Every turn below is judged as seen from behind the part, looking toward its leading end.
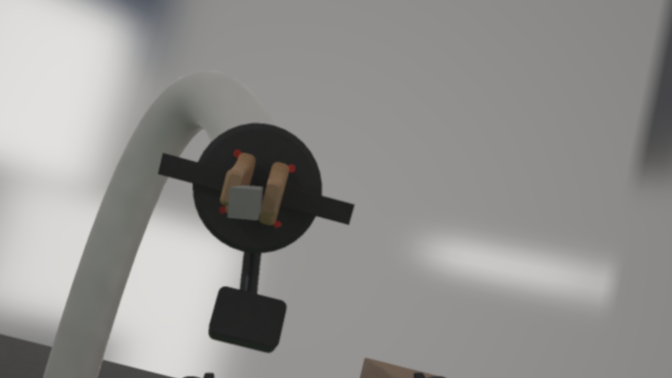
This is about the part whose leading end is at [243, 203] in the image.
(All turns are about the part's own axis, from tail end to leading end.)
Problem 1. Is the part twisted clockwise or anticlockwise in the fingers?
Clockwise
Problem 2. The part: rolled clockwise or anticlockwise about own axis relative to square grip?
Clockwise
